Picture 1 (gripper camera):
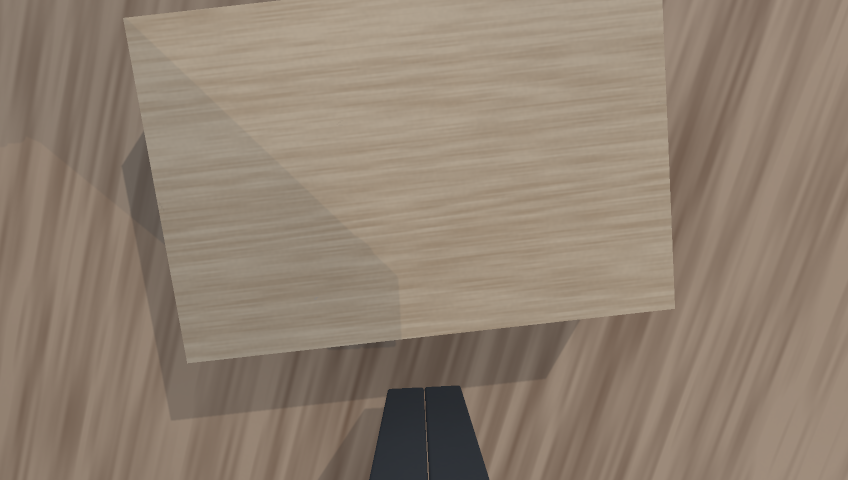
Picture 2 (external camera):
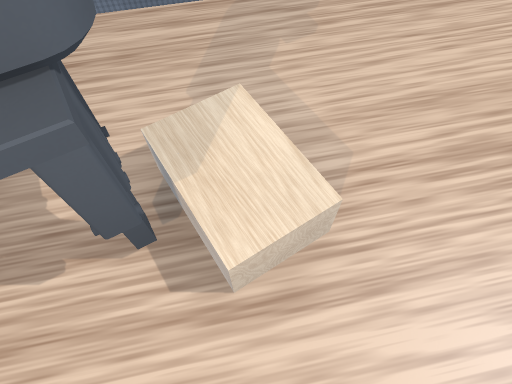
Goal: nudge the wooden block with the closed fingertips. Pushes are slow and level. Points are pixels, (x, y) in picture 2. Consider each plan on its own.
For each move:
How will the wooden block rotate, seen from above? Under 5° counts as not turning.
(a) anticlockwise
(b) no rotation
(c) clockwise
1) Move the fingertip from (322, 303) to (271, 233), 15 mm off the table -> b
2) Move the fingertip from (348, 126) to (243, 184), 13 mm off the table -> b
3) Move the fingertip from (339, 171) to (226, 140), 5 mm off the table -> a
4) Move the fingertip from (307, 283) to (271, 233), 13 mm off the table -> b
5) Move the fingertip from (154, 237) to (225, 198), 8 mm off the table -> b
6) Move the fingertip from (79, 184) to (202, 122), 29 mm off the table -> c
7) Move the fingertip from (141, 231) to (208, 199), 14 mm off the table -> b
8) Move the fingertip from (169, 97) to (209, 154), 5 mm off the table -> b
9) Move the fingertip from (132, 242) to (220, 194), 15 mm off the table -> b
